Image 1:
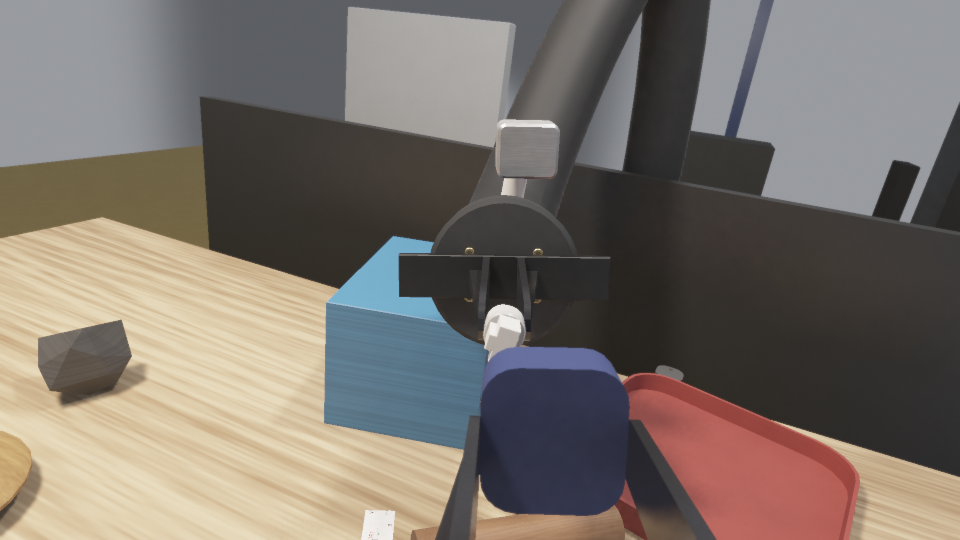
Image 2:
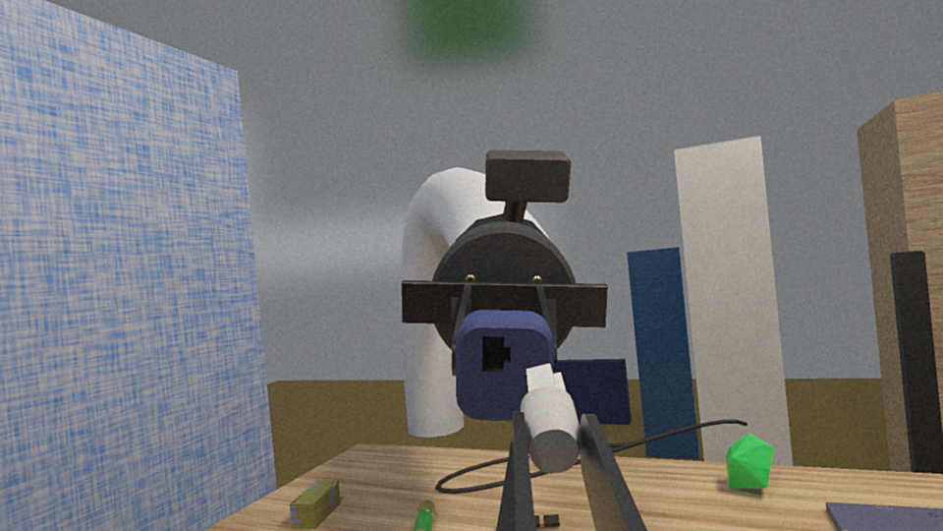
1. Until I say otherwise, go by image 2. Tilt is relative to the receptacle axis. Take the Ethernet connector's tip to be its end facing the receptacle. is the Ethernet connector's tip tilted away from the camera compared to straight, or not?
no
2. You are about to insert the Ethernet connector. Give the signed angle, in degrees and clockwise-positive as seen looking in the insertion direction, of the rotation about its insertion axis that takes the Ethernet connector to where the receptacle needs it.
+16.6°
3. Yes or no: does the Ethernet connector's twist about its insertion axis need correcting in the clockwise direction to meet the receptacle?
Yes
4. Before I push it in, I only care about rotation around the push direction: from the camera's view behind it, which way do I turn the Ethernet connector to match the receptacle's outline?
Clockwise
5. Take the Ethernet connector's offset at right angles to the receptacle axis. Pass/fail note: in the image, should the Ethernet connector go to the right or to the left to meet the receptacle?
To the left
